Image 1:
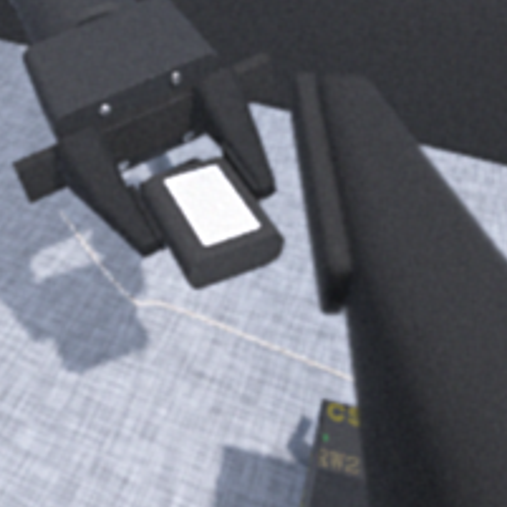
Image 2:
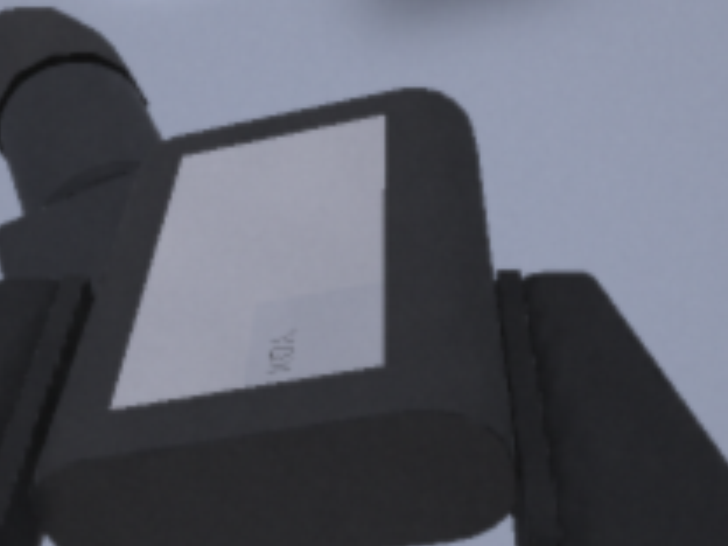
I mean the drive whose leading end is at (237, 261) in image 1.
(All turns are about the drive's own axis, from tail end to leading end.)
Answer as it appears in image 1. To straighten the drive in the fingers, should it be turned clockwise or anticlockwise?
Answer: Anticlockwise
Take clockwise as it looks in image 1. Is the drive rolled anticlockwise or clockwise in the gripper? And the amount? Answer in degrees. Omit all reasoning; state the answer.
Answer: Clockwise, 13°
